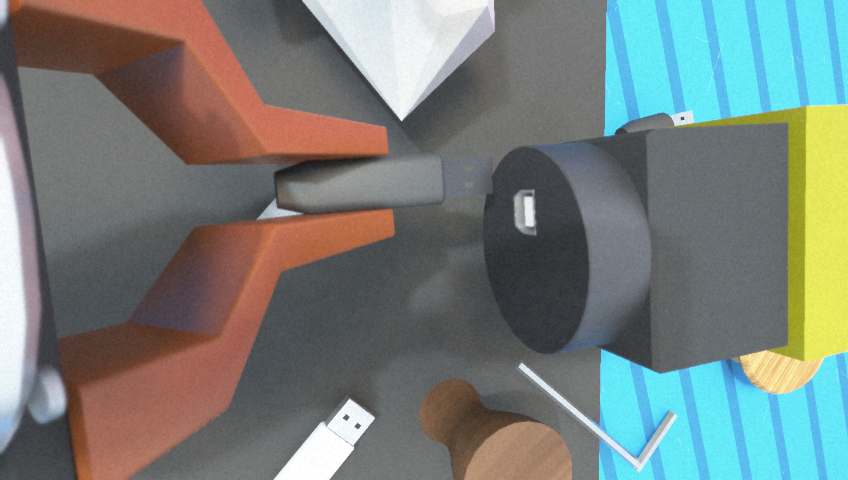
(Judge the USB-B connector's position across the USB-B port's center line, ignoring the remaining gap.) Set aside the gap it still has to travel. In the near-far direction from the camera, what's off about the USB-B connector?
It's too far from the camera.

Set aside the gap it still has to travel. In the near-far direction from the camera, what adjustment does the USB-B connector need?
Move it nearer the camera.

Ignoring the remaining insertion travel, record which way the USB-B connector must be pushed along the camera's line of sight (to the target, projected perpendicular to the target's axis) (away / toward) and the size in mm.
Toward, 5 mm

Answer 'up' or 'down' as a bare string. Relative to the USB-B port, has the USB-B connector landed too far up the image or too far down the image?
up

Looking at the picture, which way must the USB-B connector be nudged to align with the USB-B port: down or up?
Down
